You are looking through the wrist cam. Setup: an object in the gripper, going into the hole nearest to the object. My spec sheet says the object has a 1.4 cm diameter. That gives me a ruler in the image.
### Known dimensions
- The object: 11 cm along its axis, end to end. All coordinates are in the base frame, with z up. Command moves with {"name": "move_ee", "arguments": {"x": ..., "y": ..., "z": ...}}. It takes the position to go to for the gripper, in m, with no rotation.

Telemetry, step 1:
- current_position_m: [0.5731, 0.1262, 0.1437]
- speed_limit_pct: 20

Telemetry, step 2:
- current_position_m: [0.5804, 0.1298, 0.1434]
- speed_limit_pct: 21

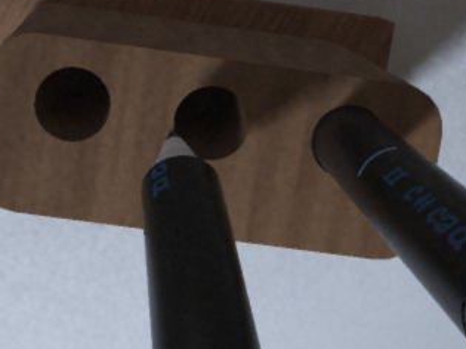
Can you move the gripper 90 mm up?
{"name": "move_ee", "arguments": {"x": 0.5804, "y": 0.1298, "z": 0.2334}}

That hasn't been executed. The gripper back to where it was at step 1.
{"name": "move_ee", "arguments": {"x": 0.5731, "y": 0.1262, "z": 0.1437}}
